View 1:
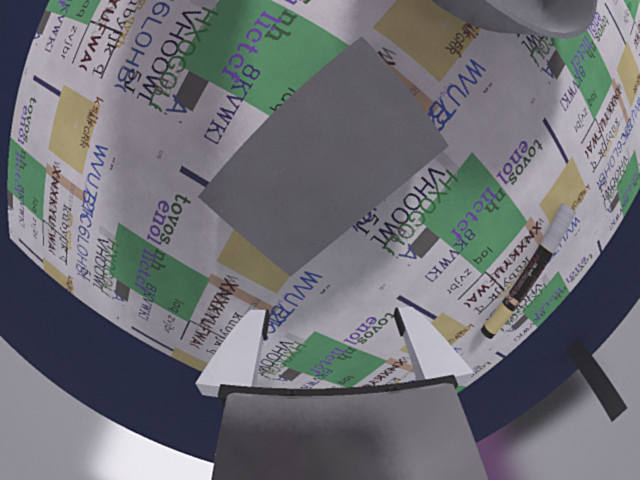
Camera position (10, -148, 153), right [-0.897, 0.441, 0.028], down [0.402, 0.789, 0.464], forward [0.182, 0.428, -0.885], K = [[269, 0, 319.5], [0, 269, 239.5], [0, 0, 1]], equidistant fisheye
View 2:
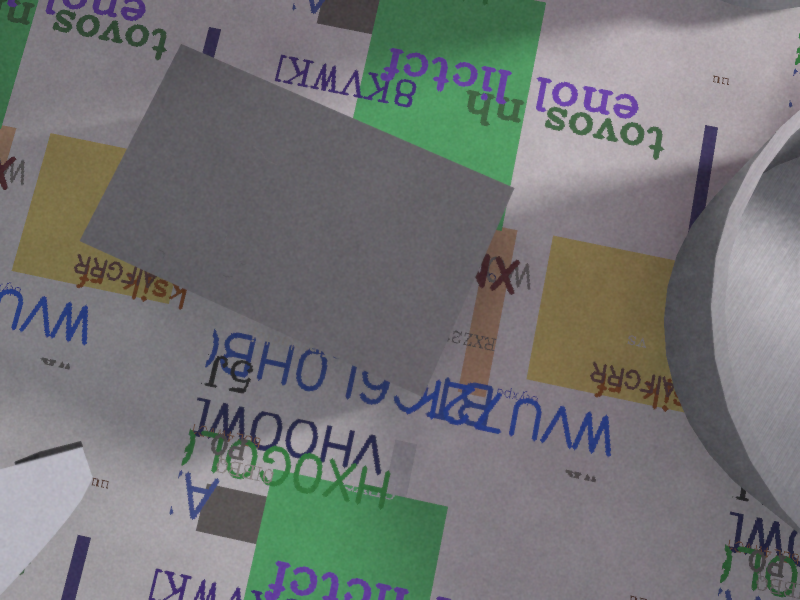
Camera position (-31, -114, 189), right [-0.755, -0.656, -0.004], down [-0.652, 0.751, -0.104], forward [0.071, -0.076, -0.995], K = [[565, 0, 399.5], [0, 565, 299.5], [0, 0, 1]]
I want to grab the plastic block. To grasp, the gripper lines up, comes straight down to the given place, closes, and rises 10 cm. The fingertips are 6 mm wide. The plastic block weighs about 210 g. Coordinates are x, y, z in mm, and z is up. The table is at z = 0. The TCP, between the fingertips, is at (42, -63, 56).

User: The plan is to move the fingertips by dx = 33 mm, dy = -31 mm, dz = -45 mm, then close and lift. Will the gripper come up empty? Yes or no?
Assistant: Yes
